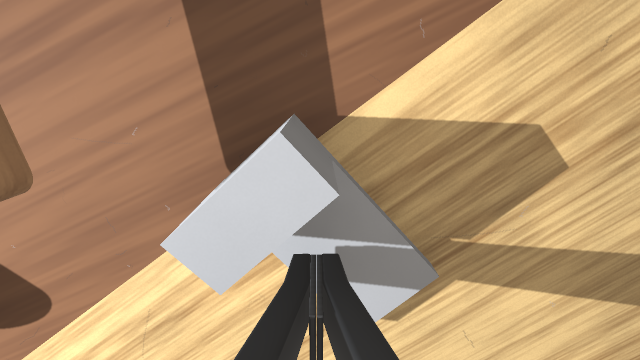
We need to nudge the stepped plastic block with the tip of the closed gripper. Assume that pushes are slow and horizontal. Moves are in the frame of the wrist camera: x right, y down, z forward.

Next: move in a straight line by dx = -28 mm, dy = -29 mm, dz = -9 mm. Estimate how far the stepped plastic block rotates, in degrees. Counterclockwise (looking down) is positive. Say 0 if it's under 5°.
-31

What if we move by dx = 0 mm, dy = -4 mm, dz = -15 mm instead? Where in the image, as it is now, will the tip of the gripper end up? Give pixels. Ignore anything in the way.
[315, 273]

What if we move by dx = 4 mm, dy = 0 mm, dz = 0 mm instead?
[326, 272]

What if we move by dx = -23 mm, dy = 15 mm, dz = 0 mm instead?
[258, 308]

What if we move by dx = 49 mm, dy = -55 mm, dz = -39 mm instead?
[490, 114]

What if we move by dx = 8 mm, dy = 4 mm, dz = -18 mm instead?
[339, 301]
